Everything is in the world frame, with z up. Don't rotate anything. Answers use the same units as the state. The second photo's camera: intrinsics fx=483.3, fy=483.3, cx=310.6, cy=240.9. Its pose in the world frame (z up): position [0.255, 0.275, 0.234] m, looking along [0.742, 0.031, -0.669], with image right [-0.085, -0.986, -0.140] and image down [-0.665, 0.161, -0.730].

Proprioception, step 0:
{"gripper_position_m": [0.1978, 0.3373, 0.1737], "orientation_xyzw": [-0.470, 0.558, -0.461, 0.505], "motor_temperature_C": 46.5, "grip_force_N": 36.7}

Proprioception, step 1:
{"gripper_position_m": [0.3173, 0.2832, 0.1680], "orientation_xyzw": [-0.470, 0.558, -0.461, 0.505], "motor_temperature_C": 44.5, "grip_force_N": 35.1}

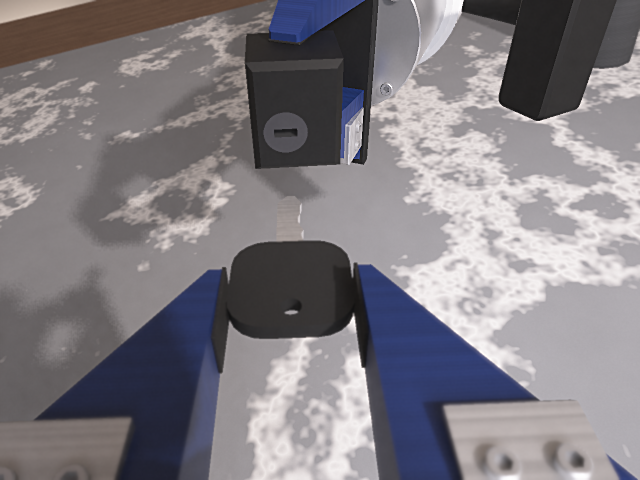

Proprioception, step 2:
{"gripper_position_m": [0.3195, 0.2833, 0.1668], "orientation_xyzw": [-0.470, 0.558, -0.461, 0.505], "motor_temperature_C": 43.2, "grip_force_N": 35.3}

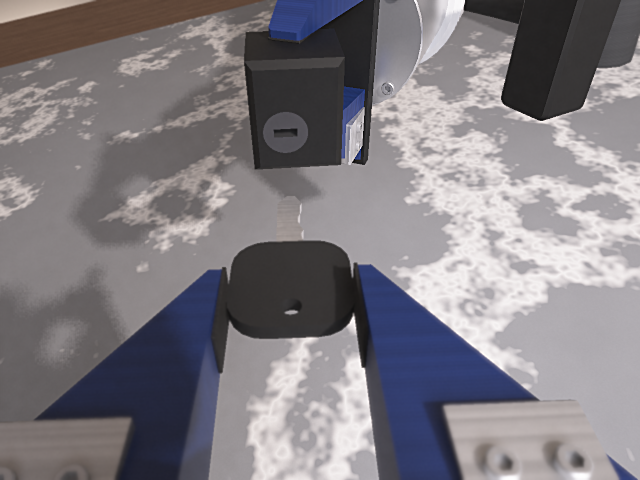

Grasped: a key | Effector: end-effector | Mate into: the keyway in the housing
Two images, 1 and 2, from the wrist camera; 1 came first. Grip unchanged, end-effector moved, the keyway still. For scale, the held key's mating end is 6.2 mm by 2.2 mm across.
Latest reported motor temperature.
43.2 C

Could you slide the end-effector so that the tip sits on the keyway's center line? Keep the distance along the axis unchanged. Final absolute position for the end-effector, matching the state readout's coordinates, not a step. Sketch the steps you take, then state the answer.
Now at [0.3195, 0.2833, 0.1668]
Move by [0.0001, -0.0008, 0.0059]
x: 0.3195 + 0.0001 = 0.3196
y: 0.2833 - 0.0008 = 0.2825
z: 0.1668 + 0.0059 = 0.1727
Final answer: [0.3196, 0.2825, 0.1727]

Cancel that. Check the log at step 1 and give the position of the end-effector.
[0.3173, 0.2832, 0.1680]

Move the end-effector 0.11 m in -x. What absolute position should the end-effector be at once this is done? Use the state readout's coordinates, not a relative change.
[0.2095, 0.2833, 0.1668]
